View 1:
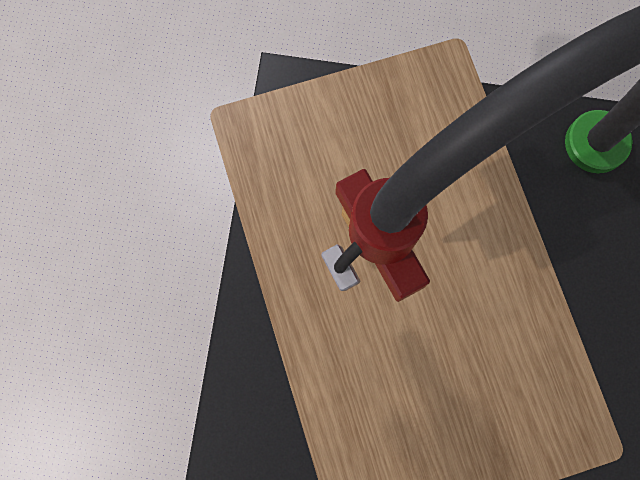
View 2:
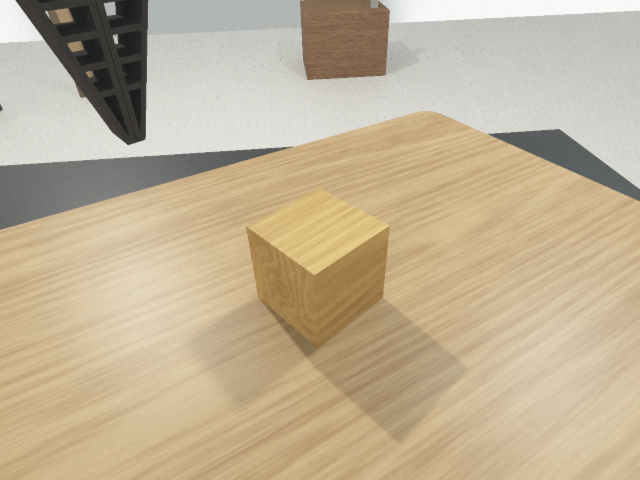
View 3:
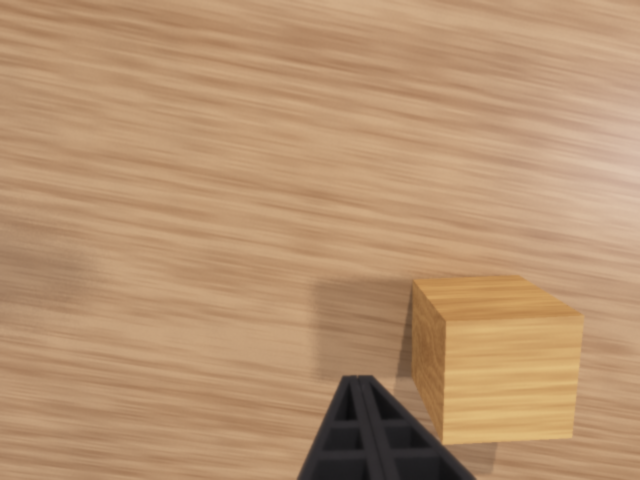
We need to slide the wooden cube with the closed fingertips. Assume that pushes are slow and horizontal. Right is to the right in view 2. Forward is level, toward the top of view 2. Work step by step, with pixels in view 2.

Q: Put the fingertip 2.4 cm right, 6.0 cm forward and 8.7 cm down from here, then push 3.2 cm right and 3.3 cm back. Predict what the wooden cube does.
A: Center of mass: [318, 264]
Path: [252, 231] to [304, 269]
Looking along the push, its line passes 0.1 cm right of the center of mass.
That leaves almost no lever to turn it.
Answer: It slides along with almost no turn.
